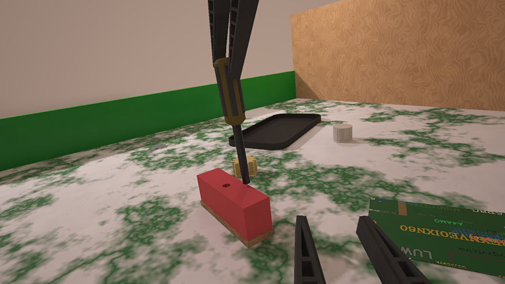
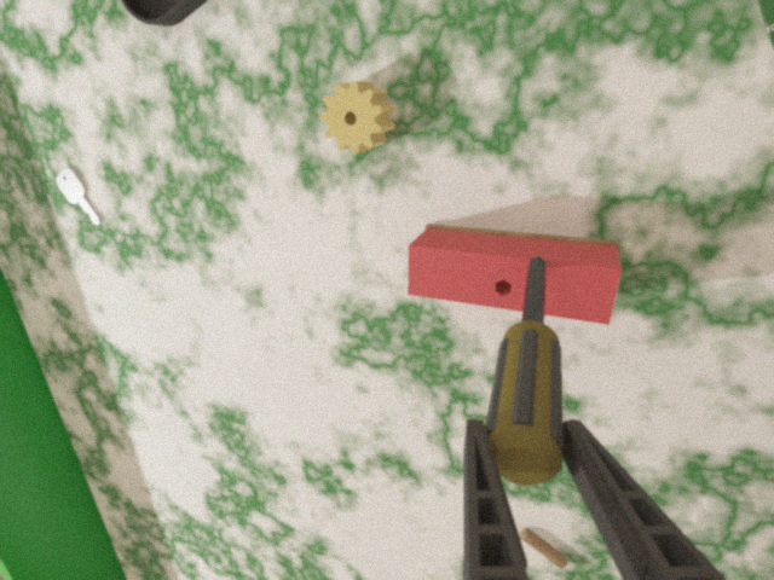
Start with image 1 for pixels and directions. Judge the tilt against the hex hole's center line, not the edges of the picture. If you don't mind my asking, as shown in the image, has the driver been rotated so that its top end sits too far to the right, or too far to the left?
Its top end sits 3° too far to the left.

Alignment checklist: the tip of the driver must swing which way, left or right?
left

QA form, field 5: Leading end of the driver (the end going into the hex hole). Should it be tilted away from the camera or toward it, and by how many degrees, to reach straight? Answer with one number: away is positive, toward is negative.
-5°

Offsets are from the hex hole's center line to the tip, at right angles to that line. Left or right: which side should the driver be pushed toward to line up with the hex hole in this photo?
left

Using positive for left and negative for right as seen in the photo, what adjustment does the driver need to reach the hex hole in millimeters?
+21 mm

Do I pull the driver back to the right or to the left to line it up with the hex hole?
left

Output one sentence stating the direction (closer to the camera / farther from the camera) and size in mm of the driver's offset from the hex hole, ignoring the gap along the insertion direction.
The driver is 6 mm closer to the camera.

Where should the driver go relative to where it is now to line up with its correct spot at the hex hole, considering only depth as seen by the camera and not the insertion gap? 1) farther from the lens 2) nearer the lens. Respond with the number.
1
